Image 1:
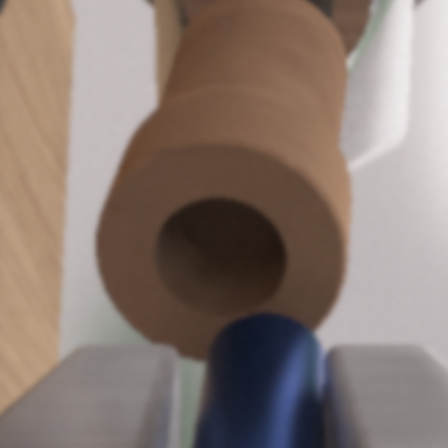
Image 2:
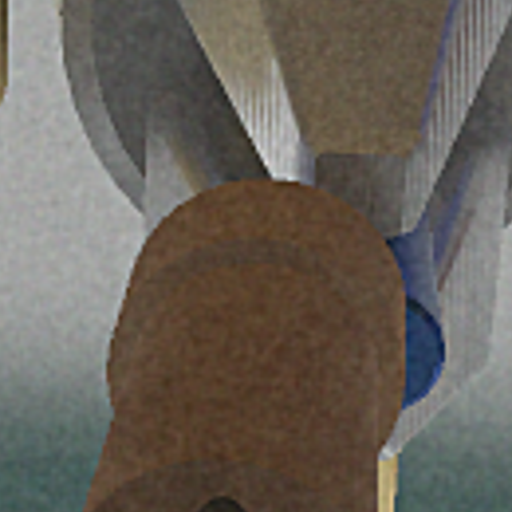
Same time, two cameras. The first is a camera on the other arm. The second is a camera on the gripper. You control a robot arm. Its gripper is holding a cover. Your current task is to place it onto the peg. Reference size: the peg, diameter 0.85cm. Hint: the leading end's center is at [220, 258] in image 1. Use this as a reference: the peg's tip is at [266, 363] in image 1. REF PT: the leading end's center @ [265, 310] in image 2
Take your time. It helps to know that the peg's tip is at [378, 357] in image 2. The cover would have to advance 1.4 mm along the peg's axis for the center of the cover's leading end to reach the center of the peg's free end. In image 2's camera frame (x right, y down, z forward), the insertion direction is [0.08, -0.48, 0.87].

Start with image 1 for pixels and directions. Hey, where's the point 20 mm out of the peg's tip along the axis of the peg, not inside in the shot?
[277, 245]
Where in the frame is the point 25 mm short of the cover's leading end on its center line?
[250, 119]
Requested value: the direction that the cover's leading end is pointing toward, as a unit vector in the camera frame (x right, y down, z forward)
[-0.09, 0.51, -0.86]
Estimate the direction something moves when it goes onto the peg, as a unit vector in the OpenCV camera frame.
[-0.06, 0.47, -0.88]
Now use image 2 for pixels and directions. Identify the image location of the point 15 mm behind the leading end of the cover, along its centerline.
[248, 413]
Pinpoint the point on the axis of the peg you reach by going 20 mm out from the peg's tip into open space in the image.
[386, 494]
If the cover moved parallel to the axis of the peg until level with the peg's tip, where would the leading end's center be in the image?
[266, 302]
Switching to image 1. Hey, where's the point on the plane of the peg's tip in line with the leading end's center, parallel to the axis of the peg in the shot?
[218, 267]
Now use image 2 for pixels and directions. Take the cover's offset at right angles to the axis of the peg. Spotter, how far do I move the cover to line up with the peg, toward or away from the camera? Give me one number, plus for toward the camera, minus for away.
-4 mm
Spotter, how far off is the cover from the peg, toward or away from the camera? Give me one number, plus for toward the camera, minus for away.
+4 mm
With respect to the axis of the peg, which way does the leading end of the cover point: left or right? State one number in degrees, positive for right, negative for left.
2
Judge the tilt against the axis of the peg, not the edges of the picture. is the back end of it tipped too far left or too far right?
left
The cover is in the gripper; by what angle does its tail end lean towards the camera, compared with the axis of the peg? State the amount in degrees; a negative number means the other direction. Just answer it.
-2
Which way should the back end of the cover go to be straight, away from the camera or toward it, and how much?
Toward the camera, 2 degrees.
